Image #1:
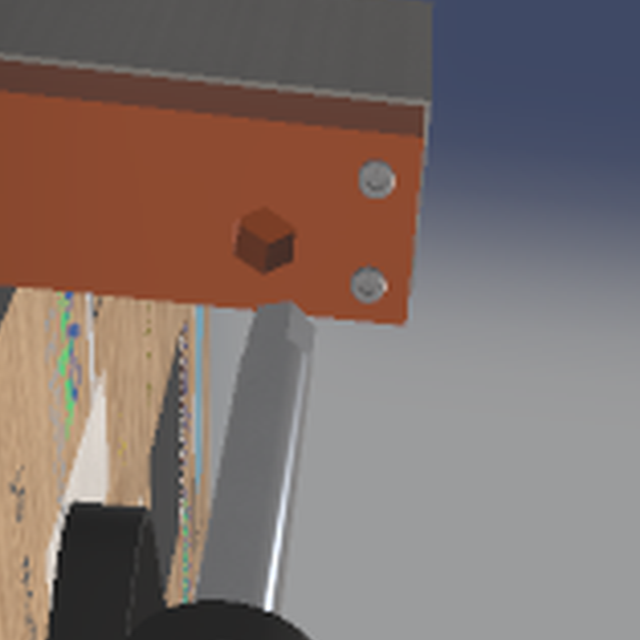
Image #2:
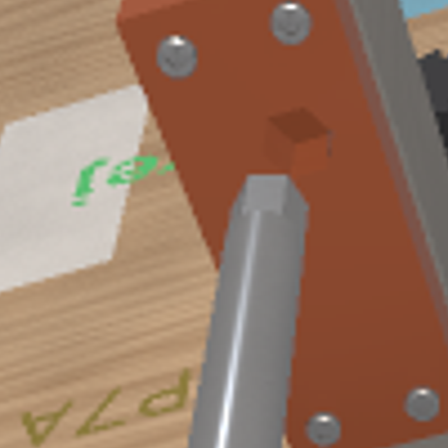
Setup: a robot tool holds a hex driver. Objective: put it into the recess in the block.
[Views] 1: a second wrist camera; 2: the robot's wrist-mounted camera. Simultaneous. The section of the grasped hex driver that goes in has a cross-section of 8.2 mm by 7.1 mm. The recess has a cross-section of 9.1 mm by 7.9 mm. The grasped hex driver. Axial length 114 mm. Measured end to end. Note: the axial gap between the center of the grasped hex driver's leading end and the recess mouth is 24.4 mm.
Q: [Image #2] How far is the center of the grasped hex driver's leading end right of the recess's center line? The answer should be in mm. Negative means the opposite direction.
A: -2.0

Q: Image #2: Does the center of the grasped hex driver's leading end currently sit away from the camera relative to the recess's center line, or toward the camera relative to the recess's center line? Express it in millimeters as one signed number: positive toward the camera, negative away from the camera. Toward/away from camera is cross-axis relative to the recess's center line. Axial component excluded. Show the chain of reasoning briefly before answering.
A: Image #2: leading end at (270, 204), recess at (297, 143)
Image #1: leading end at (281, 329), recess at (263, 241)
Let g be the gap along the axis, d the offset away from image #2's camera, and s the offset to the right in image #2
s ≈ -2.0 mm
In image #2 it looks 6.6 mm out along the axis: 0.41 g + 0.91 d + 0.01 s = 6.6
In image #1 it looks 9.2 mm out along the axis: 0.4 g - 0.3 d + 0.87 s = 9.2
Solving: g = 24.5 mm, d = -3.8 mm
Final answer: +3.8

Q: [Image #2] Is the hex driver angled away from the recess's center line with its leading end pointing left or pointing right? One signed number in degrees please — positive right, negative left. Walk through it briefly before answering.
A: Leading end at (270, 204)
30 mm back along its center line: (250, 344)
If it were straight, that would be at (248, 344)
The difference has a component of 1.2 px right
At about 10.56 px/mm, that's 1.2 / 10.56 = 0.1 mm
Its back end leans asin(0.1 / 30) = 0° that way
Final answer: 0

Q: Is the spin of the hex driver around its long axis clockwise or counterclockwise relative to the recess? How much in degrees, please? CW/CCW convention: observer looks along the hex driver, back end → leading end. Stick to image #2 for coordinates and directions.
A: 16° clockwise
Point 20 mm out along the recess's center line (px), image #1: (250, 310)
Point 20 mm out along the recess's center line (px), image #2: (286, 219)
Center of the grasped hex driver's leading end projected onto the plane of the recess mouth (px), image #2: (285, 111)
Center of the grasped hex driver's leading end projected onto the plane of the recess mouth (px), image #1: (295, 244)

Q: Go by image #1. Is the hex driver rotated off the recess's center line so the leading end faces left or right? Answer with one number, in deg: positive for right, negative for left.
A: 0

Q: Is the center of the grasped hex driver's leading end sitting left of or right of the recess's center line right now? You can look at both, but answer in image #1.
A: Right

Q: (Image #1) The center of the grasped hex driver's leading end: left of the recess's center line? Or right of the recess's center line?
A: Right
